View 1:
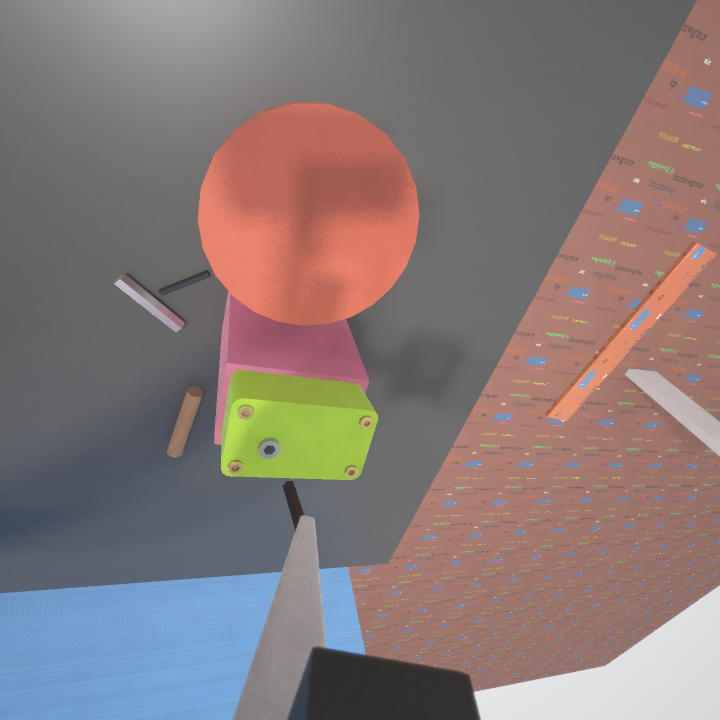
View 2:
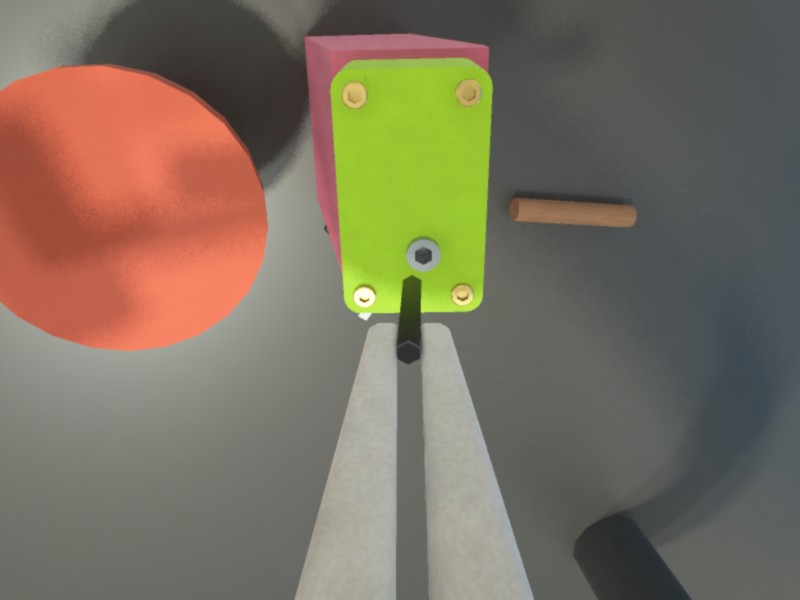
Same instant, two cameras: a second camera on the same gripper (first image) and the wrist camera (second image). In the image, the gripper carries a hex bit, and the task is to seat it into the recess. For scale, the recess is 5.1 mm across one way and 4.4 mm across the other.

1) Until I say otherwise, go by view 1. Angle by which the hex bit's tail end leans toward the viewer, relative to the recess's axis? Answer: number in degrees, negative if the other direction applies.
1

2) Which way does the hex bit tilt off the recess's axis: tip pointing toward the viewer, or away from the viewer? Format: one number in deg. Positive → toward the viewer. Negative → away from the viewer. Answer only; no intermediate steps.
-1
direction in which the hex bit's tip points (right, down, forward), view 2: [0.04, -0.39, 0.92]
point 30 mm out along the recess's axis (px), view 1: (277, 501)
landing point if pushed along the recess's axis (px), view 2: (410, 242)
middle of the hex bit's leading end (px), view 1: (288, 485)
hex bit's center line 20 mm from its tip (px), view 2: (409, 324)
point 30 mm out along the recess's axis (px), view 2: (428, 309)
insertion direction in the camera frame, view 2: [0.00, -0.44, 0.90]
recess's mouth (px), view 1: (269, 450)

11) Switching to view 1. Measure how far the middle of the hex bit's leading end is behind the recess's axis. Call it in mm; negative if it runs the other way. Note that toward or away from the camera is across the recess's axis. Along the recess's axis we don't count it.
-1.9

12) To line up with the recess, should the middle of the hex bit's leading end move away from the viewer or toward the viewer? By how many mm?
1.9 mm away
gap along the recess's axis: 25.4 mm
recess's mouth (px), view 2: (423, 255)
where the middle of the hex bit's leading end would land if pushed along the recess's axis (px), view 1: (280, 443)
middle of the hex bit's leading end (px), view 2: (412, 284)
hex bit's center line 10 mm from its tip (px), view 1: (294, 504)

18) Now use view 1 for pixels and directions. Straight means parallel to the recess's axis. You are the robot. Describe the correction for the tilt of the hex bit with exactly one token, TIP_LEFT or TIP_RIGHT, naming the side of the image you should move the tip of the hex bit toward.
TIP_RIGHT

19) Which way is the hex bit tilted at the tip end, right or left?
Left

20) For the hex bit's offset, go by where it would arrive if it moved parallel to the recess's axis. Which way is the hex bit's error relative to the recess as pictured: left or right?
Right

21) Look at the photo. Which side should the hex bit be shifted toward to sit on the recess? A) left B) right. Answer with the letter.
A
